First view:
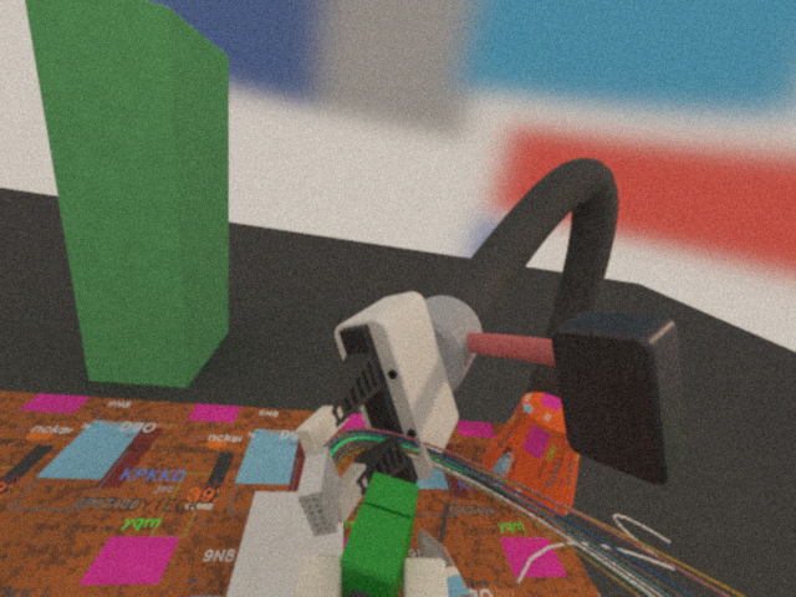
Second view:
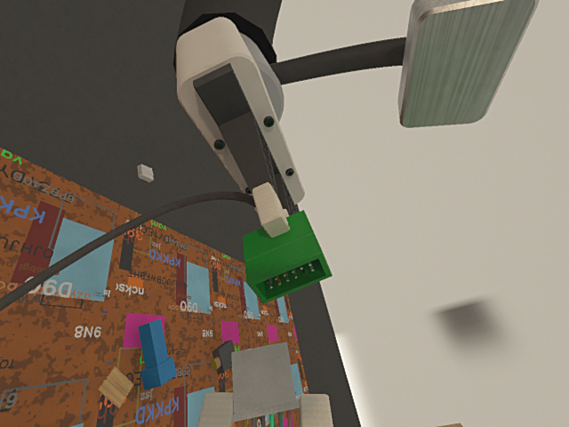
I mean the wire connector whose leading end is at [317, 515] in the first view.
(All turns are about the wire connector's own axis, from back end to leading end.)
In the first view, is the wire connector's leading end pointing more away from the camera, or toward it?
toward

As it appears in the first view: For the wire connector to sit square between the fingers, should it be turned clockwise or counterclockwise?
counterclockwise

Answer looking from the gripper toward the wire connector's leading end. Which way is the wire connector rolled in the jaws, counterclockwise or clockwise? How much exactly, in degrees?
counterclockwise, 4 deg
